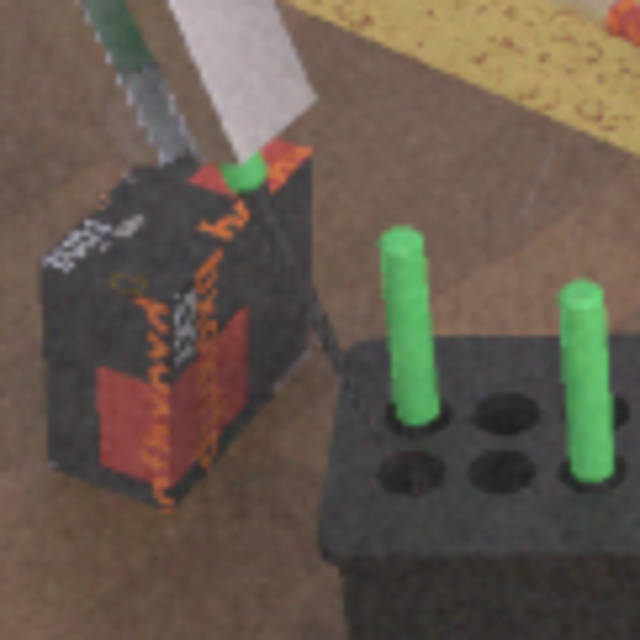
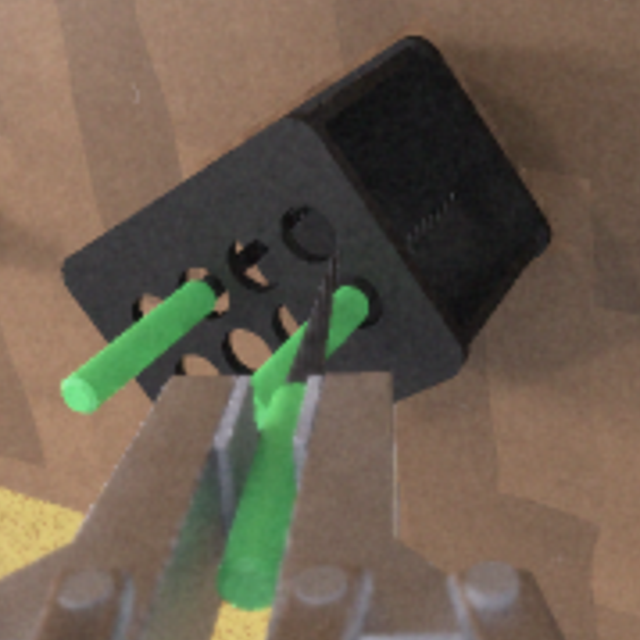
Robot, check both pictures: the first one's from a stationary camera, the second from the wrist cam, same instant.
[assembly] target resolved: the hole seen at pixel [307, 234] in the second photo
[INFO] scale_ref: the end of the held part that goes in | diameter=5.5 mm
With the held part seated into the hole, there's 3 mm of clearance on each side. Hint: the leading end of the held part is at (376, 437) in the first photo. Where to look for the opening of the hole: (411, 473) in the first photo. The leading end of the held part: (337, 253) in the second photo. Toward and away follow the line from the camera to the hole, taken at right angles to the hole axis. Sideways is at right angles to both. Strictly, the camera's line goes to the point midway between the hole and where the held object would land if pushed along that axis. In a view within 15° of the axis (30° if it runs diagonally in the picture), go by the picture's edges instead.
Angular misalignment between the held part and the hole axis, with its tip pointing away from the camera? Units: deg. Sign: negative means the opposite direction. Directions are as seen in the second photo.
18
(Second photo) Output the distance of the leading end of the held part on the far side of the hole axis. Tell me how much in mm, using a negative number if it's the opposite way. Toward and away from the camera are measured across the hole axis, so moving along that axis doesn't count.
-5
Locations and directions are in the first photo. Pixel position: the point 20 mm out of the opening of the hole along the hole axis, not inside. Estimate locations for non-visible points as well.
(401, 379)
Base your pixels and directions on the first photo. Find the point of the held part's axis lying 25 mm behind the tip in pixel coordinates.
(315, 314)
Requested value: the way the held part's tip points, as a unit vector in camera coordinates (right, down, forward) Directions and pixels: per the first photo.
[0.39, 0.85, 0.35]
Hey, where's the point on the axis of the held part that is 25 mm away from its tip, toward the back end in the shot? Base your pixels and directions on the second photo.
(321, 316)
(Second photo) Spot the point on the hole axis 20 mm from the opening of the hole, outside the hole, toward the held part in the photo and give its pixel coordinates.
(250, 284)
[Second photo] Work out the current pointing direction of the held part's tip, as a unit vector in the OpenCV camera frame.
[-0.03, -0.38, 0.92]
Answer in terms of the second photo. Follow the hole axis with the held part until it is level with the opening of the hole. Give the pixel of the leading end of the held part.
(346, 244)
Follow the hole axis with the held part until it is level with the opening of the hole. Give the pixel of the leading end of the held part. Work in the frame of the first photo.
(377, 453)
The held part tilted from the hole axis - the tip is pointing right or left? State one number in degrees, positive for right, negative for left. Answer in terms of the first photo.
18
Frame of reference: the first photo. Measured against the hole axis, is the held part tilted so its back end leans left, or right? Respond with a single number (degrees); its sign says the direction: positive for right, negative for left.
-18
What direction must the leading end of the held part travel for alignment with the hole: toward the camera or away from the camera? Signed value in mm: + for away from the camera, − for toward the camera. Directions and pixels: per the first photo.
-6
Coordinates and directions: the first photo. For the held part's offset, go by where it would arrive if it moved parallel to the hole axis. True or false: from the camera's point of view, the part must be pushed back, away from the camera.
False
